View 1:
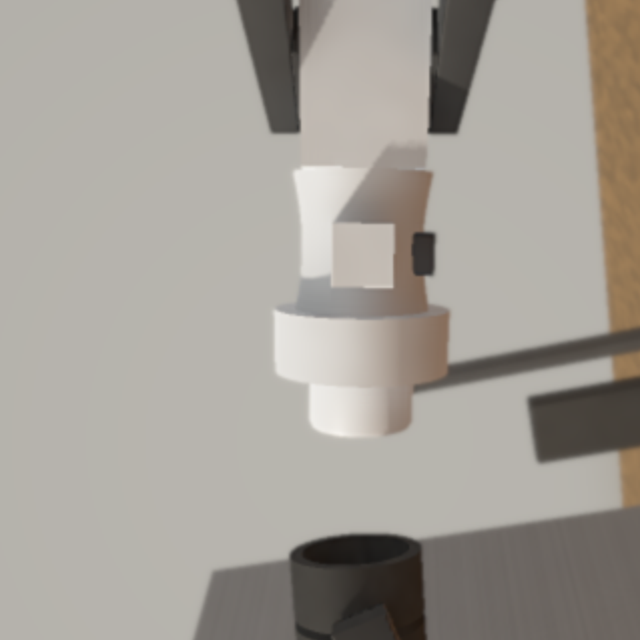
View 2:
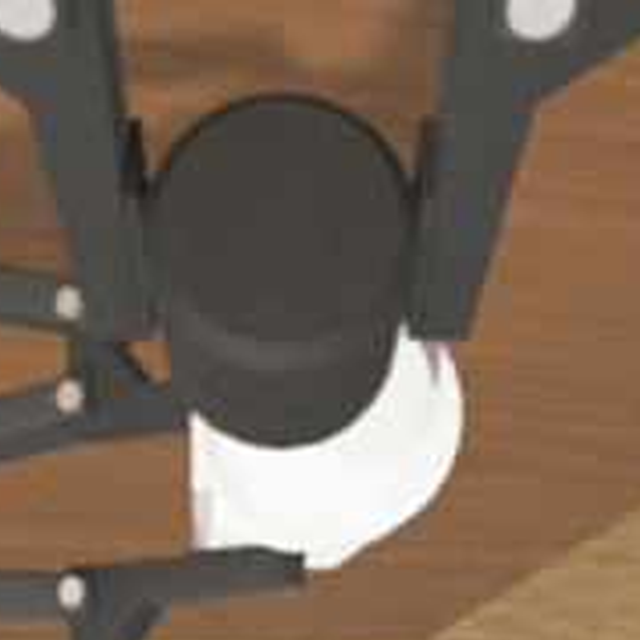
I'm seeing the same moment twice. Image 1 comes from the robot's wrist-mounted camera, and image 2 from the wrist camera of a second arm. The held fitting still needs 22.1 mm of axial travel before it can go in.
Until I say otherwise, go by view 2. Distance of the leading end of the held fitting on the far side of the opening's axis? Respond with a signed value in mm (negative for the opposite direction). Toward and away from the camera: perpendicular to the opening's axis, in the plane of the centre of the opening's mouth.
3.1

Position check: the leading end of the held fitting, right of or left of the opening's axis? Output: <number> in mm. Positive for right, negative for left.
8.9

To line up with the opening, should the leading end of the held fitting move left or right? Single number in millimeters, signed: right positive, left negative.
-8.9

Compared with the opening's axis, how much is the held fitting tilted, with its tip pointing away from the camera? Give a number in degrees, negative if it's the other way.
-3.6

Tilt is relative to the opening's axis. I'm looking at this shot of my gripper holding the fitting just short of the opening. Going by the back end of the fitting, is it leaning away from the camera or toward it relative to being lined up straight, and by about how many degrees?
Away from the camera, 3.6°

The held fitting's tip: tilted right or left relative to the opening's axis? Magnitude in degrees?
right, 9.2°

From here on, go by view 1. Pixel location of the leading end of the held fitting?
[360, 423]

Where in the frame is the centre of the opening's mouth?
[355, 549]

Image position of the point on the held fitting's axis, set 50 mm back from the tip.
[363, 144]

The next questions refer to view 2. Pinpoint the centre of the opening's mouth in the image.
[280, 334]

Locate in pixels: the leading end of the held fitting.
[356, 386]

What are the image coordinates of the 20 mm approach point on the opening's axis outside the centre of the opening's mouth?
[280, 400]

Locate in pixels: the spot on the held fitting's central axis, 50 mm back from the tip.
[289, 475]

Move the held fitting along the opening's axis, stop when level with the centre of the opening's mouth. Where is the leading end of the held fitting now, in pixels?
[368, 310]

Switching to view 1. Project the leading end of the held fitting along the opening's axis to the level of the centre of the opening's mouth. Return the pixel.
[368, 536]
